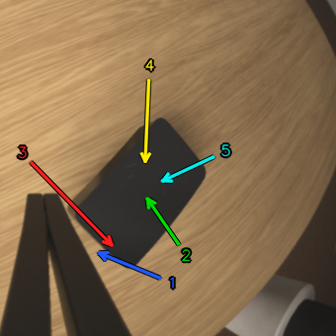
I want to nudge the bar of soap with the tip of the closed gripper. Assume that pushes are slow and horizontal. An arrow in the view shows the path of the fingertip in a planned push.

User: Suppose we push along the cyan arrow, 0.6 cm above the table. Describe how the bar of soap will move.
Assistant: It slides along with almost no turn.
